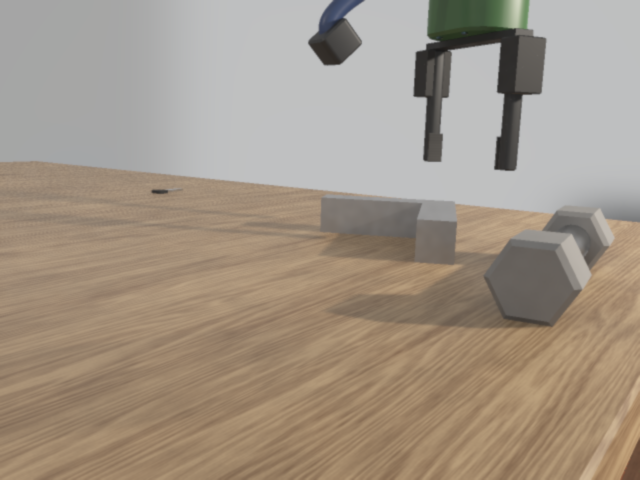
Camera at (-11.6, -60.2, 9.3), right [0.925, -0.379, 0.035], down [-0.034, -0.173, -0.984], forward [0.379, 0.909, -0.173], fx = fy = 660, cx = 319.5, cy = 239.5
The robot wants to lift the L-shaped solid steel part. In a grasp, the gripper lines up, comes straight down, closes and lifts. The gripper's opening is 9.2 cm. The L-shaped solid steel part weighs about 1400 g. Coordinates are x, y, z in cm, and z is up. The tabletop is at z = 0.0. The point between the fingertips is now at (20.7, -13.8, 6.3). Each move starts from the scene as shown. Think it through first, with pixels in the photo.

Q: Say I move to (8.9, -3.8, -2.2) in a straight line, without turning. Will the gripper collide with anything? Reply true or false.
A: Path of the gripper's tip: (465, 165) to (288, 249)
Height above the table: 6.3 cm to -2.2 cm
After 6.9 cm, a finger hits the L-shaped solid steel part at (428, 206).
Answer: true

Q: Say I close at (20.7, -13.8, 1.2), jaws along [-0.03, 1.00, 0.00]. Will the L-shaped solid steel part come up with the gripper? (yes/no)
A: Open fingertips: (431, 218) and (496, 235)
Their height above the table: 1.2 cm
Way in: clear.
The fingers overlap it by 1.8 cm from their tips.
They meet a corner or a slope.
That's too steep for friction to hold.
Answer: no

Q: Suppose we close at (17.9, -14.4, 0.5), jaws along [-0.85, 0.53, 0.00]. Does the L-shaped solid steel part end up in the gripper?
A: Open fingertips: (380, 232) and (493, 239)
Their height above the table: 0.5 cm
Way in: clear.
The fingers overlap it by 2.5 cm from their tips.
Width at the pads: 2.7 cm
Once gripped, the pads press on it head-on.
Weight: about 1400 g
Center of mass: (409, 223), 2.2 cm horizontally from the middle of where it's gripped
The pads can hold that.
Answer: Yes

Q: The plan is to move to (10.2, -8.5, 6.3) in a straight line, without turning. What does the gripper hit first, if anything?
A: Path of the gripper's tip: (465, 165) to (325, 160)
Height above the table: 6.3 cm to 6.3 cm
Nothing is in the way.
Answer: Nothing
